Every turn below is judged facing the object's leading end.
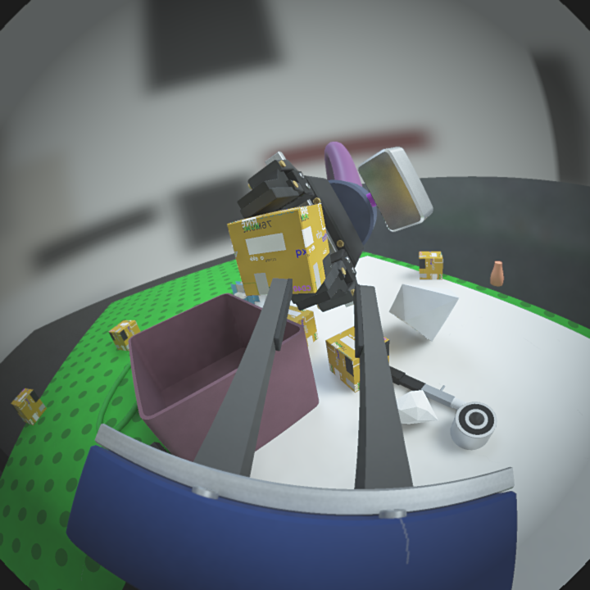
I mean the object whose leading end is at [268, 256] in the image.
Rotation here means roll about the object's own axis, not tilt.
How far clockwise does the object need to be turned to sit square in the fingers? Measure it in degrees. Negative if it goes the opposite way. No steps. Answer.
-19
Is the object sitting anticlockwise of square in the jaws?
No
